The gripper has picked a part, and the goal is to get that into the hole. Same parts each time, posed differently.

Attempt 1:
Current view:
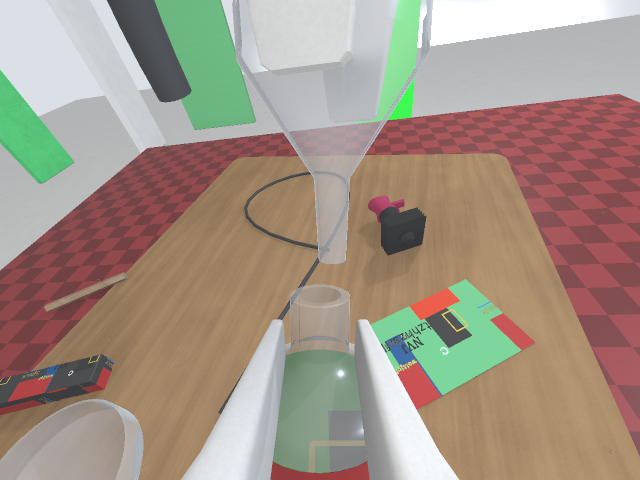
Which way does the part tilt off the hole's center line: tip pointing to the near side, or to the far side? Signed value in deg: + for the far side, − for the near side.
2
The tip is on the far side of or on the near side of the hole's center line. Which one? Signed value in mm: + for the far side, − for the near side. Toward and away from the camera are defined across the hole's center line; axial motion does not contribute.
-1.1
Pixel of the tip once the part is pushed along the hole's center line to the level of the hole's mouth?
(331, 295)
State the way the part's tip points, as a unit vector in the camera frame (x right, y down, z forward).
[0.01, 0.97, 0.22]

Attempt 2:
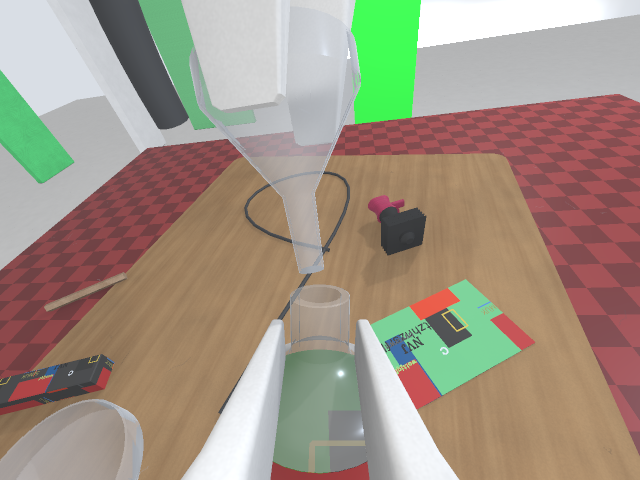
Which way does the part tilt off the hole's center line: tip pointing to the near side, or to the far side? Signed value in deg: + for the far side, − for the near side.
-5
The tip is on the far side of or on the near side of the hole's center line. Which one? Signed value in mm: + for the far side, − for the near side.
3.4
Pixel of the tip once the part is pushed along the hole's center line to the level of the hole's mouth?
(311, 290)
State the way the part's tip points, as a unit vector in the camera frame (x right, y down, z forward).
[0.17, 0.98, 0.10]

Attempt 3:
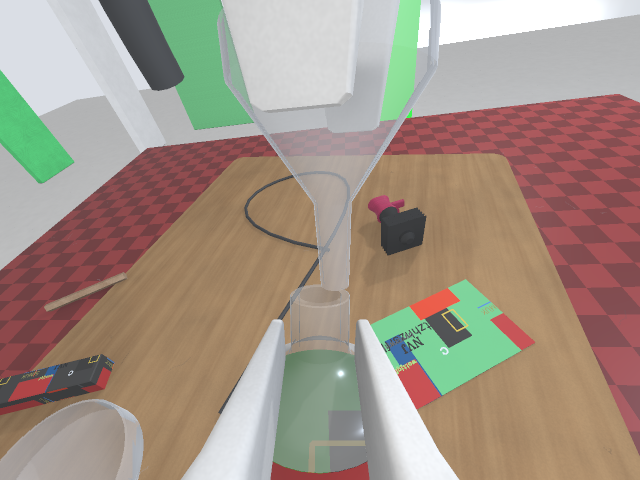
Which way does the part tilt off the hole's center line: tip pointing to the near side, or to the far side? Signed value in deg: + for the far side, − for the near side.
6
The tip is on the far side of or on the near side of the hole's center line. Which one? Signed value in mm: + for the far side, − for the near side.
-5.0
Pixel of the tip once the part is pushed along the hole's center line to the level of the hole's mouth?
(334, 300)
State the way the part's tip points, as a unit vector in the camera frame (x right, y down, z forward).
[0.04, 0.96, 0.29]

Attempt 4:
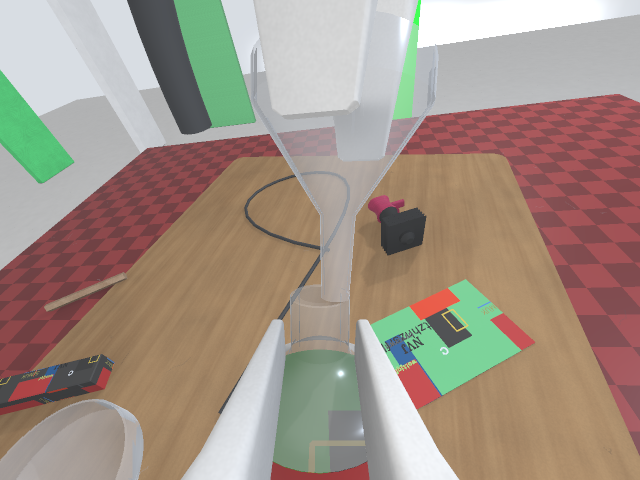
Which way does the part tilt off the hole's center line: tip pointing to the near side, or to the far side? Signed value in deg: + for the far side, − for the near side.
-4
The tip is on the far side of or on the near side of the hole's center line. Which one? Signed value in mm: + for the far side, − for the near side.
-5.3
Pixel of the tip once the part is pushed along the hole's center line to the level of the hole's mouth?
(335, 300)
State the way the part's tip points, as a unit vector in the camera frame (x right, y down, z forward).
[-0.02, 0.99, 0.12]

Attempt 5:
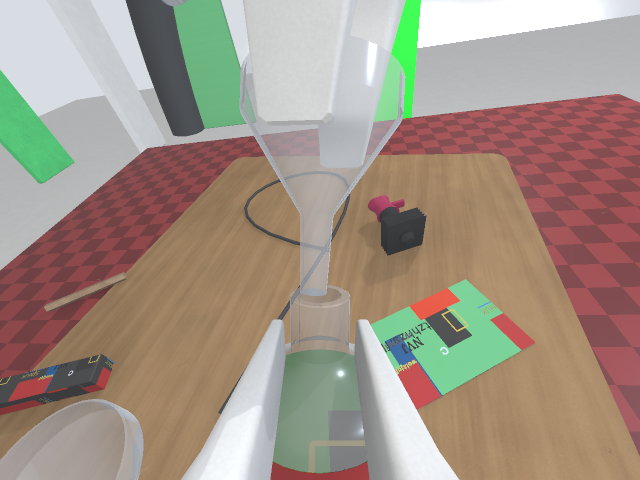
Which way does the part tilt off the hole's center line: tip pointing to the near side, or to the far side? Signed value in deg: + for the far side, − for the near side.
-8
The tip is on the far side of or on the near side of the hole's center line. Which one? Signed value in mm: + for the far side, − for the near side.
-0.7
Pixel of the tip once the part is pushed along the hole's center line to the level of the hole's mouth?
(313, 295)
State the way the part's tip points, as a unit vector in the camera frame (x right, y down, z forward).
[-0.05, 1.00, 0.04]

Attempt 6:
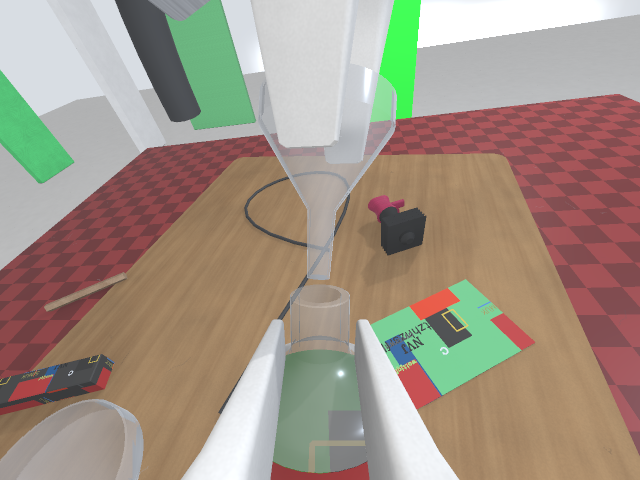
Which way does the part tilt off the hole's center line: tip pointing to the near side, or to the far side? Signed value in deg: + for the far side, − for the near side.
-10
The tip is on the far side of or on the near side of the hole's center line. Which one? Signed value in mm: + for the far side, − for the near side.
13.2
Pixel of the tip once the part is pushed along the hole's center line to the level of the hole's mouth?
(318, 280)
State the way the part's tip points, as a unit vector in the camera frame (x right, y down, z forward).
[-0.05, 1.00, 0.01]

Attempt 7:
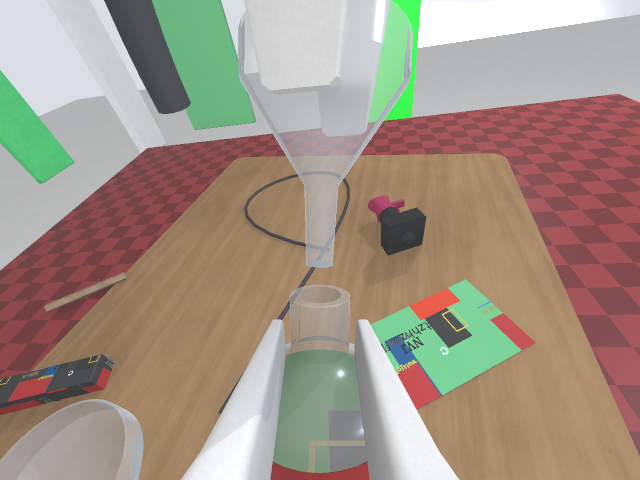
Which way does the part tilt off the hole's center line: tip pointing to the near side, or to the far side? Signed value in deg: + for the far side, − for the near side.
-4
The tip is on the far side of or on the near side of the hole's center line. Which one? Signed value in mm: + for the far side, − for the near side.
0.5
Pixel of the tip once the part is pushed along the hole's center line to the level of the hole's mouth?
(319, 293)
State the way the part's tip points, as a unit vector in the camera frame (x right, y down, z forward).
[-0.03, 0.99, 0.11]

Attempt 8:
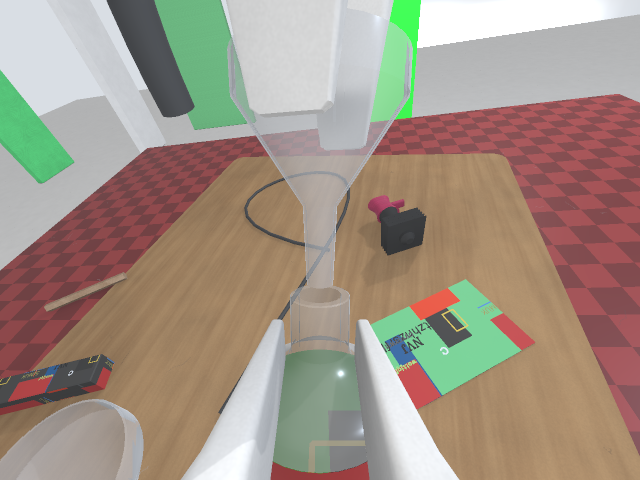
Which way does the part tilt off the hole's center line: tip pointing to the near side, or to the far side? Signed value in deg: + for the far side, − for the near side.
0
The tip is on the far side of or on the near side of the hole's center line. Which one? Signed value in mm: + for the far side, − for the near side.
0.0
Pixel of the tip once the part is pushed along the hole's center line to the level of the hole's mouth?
(319, 294)
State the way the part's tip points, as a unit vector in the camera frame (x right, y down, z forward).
[0.00, 0.98, 0.18]
